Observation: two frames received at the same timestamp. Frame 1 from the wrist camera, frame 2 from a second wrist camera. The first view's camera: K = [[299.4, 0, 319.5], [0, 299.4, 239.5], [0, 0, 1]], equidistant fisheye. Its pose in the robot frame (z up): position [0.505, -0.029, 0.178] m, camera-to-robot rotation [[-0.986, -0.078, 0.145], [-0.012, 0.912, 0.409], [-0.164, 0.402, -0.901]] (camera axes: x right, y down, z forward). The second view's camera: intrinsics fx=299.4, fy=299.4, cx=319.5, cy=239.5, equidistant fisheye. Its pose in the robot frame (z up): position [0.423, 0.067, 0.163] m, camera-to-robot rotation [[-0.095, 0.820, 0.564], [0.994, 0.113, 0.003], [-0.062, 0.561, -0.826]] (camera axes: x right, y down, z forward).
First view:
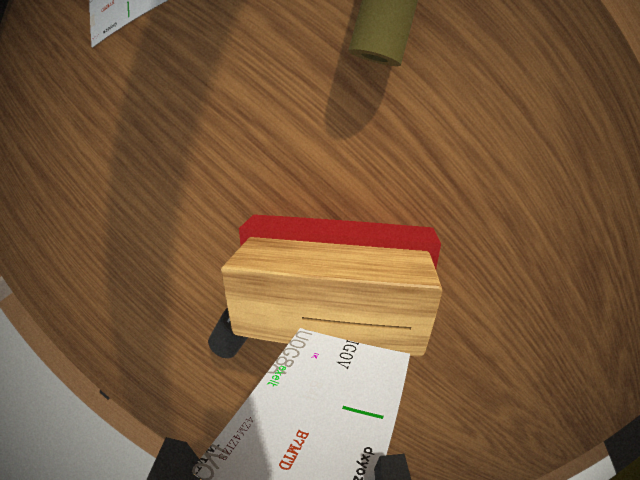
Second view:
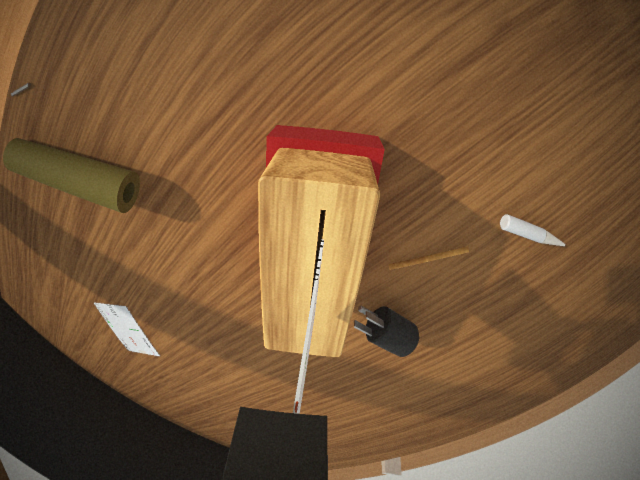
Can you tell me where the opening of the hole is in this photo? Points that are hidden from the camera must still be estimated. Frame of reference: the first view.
(356, 324)
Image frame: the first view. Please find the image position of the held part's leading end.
(353, 342)
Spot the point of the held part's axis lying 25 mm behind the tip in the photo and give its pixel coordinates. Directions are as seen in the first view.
(336, 379)
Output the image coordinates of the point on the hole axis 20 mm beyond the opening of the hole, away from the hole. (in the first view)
(353, 352)
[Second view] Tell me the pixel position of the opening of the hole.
(316, 265)
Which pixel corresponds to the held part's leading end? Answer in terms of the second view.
(317, 285)
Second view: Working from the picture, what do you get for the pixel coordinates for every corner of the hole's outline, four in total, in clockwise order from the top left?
(320, 210), (325, 211), (313, 308), (309, 307)
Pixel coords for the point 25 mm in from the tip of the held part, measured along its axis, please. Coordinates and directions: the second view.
(308, 341)
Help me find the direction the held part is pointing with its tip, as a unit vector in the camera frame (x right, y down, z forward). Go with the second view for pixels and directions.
[0.12, -0.71, 0.69]
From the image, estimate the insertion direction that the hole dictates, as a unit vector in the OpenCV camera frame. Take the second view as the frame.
[0.06, -0.56, 0.83]
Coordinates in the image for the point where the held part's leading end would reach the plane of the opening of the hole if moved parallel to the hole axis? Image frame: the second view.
(319, 267)
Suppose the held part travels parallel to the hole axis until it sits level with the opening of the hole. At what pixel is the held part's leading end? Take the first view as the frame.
(355, 325)
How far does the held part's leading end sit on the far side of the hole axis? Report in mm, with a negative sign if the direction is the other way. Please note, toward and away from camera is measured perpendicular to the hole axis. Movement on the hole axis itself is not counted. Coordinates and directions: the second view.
0.6
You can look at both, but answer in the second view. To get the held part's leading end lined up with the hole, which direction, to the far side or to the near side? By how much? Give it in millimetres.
Near side, 0.6 mm
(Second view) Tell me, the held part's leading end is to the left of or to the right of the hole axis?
Right
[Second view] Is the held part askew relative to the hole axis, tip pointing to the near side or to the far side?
Near side
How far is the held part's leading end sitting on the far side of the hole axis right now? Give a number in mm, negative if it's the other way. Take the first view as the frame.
1.1
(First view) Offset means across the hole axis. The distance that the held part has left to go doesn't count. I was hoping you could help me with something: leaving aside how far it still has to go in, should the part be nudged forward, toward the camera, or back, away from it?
forward
